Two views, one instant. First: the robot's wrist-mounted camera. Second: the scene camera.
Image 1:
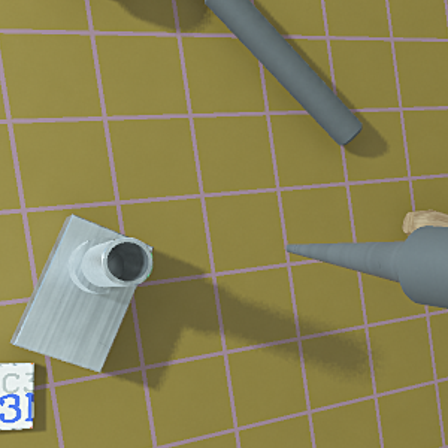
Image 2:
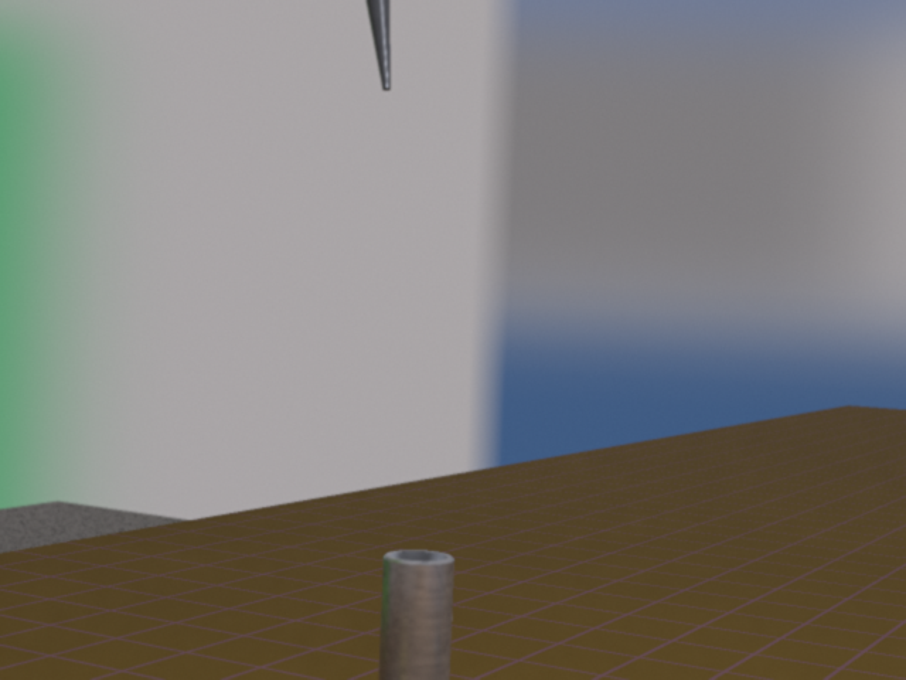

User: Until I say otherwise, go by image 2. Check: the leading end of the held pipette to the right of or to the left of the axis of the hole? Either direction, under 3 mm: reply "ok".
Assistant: Left
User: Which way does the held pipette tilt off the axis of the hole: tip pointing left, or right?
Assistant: Right
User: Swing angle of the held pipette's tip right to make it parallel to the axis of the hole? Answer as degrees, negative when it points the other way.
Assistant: -7.6
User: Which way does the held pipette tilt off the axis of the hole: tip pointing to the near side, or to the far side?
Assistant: Near side
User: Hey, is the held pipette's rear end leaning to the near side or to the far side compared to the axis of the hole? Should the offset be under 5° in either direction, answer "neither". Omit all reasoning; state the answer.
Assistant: Far side
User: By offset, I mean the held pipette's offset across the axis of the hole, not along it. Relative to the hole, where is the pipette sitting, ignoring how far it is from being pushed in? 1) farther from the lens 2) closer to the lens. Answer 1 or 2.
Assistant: 1
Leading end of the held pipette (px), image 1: (288, 248)
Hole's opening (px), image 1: (128, 261)
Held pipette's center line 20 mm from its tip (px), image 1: (359, 257)
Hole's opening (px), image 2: (419, 556)
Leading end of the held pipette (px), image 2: (386, 89)
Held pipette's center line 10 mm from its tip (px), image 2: (381, 39)
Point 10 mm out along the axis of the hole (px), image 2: (421, 501)
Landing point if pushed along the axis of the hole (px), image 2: (368, 546)
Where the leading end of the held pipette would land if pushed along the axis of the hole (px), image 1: (176, 262)
